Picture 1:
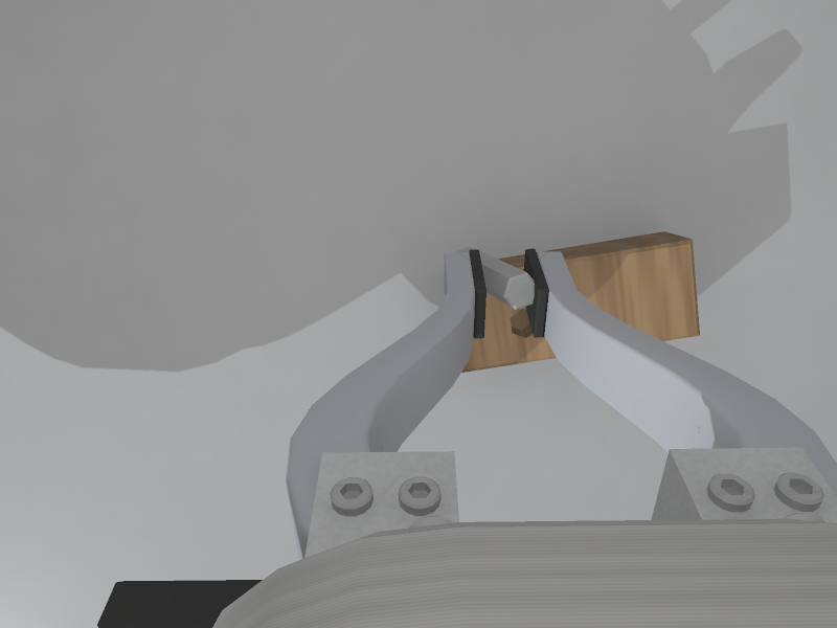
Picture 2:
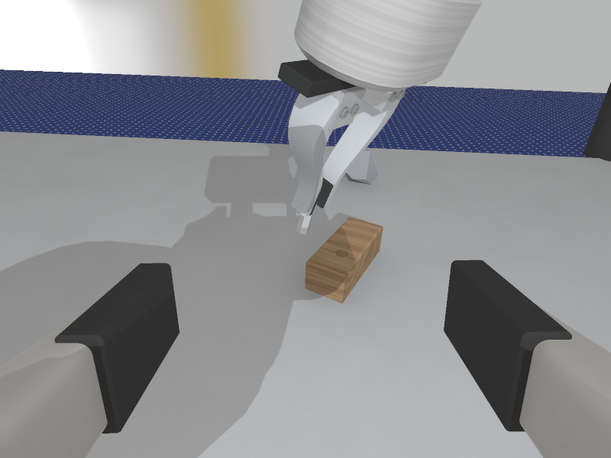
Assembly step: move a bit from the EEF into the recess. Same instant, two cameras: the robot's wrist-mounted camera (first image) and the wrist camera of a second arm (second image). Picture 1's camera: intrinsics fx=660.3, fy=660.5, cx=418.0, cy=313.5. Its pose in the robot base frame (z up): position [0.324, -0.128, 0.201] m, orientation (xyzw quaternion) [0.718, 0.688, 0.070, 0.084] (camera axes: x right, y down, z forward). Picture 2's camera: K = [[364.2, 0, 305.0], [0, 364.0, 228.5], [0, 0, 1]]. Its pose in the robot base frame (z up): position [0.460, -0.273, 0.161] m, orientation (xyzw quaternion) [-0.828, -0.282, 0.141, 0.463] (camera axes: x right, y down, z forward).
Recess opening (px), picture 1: (524,323)
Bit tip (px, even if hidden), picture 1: (465,261)
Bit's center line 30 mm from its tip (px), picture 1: (516,289)
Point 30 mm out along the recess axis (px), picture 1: (543,353)
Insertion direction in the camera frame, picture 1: [0.01, -0.22, 0.98]
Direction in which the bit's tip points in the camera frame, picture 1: [-0.28, -0.26, 0.92]
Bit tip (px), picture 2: (302,232)
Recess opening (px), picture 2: (341,253)
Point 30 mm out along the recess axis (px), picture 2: (345,213)
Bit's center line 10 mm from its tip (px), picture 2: (306,218)
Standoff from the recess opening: 16.0 mm
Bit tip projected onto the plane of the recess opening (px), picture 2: (301,253)
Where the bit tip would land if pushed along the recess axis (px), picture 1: (462,253)

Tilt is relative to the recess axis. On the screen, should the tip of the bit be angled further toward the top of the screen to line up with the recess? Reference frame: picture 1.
No

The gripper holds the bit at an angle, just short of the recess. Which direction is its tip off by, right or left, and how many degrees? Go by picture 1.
Left, 17 degrees

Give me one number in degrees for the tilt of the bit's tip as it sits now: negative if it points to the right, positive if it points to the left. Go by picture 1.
+17°

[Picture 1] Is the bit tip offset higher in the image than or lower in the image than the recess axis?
Higher

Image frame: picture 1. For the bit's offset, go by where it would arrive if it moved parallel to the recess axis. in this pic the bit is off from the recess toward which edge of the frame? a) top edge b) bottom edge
a

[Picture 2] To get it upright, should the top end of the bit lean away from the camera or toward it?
toward

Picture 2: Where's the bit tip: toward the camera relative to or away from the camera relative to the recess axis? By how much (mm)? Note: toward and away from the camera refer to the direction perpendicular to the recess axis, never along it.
Toward, 3.1 mm

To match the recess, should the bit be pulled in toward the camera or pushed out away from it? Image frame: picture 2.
Pushed out
